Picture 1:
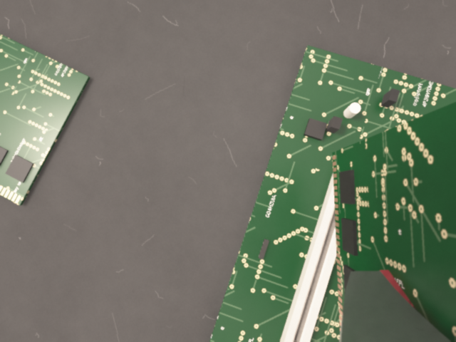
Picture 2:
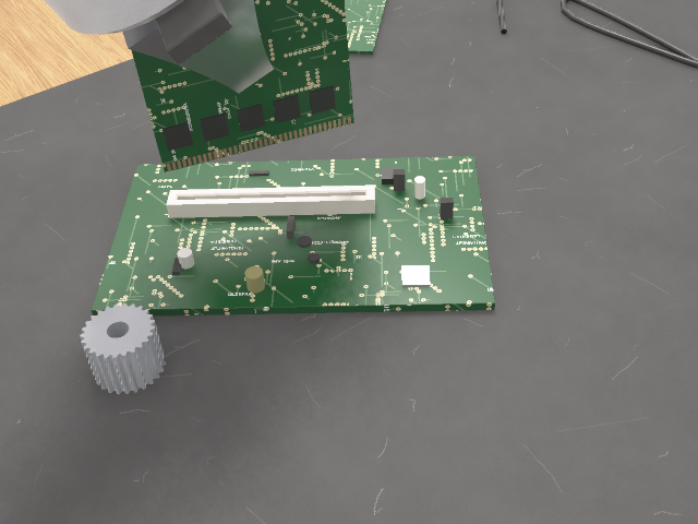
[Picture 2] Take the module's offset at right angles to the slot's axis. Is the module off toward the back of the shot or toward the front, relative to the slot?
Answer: Toward the back

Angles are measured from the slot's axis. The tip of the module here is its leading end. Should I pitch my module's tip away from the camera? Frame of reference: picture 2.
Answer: No.

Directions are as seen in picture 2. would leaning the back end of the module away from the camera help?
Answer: yes

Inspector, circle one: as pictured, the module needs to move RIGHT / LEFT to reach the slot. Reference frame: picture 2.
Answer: Right

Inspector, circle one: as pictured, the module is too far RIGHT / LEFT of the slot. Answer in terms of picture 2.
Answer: Left

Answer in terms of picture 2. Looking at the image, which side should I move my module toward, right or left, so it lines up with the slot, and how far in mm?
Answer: Right, 1.4 mm

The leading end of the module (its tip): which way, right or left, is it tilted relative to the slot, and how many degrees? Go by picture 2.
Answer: Right, 1.5°

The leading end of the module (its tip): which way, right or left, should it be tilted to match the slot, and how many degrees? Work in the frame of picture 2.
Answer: Left, 1.5°

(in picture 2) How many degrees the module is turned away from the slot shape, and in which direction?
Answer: 19.8° counterclockwise
